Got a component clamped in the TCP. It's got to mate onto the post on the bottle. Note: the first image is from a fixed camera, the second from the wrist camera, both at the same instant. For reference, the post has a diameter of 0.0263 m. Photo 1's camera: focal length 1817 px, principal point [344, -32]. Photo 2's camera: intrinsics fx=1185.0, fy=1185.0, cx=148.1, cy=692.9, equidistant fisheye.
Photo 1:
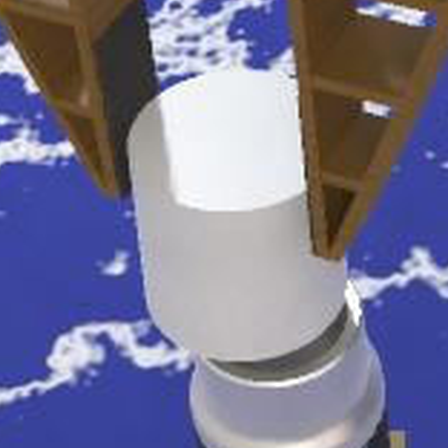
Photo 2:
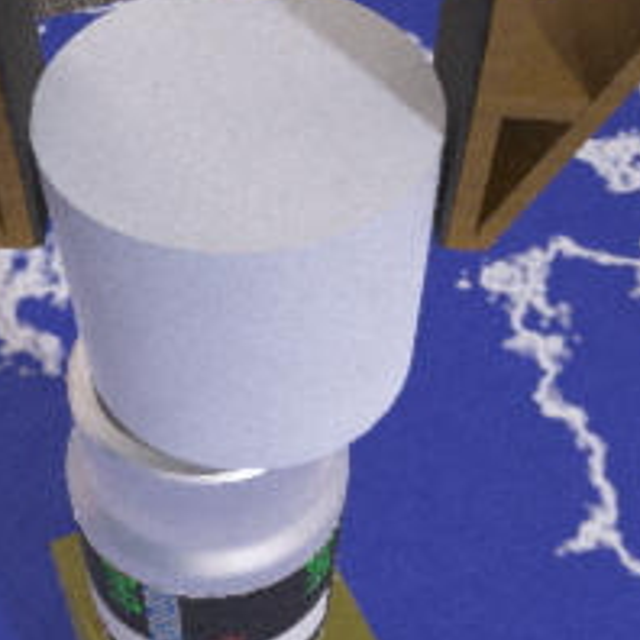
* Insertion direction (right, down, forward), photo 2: [0.07, 0.38, 0.92]
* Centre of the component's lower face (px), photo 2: [248, 331]
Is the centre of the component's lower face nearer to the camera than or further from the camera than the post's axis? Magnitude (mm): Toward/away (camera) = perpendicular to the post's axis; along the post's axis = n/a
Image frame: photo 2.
0.1 mm further
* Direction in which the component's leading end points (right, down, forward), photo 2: [0.10, 0.32, 0.94]
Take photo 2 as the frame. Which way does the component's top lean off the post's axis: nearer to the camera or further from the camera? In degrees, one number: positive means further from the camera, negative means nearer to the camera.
-3
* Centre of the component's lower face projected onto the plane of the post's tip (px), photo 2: [248, 363]
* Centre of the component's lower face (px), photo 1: [246, 286]
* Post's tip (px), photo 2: [203, 365]
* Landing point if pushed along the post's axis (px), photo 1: [250, 308]
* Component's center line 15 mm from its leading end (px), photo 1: [241, 212]
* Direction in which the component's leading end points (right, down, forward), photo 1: [0.02, 0.82, 0.58]
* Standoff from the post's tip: 4.8 mm
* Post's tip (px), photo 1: [276, 315]
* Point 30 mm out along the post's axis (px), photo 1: [255, 170]
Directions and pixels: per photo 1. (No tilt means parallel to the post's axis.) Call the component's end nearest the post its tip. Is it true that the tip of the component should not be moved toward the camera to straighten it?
Yes
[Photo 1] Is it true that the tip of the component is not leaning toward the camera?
No
